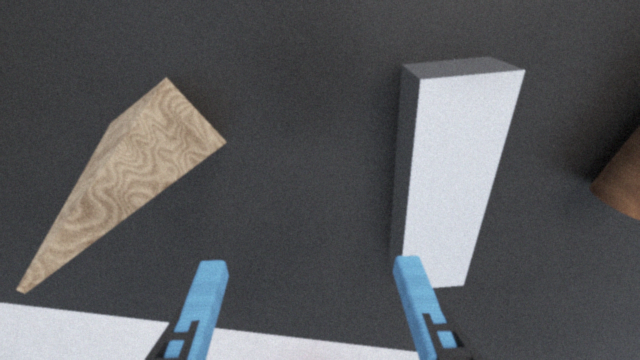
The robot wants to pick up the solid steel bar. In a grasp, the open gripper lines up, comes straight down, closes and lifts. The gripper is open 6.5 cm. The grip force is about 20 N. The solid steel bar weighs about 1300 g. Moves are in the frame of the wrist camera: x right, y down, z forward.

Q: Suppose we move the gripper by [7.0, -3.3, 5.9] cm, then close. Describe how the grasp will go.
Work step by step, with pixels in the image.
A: Open fingertips: [378, 181] and [486, 179]
Their height above the table: 0.6 cm
Way in: clear.
The fingers overlap it by 2.2 cm from their tips.
Width at the pads: 4.2 cm
Once gripped, the pads press on it about 5° from head-on.
Weight: about 1300 g
Center of mass: [437, 191], 0.2 cm horizontally from the middle of where it's gripped
The pads can hold that.
Answer: It's held firmly, and lifts cleanly.
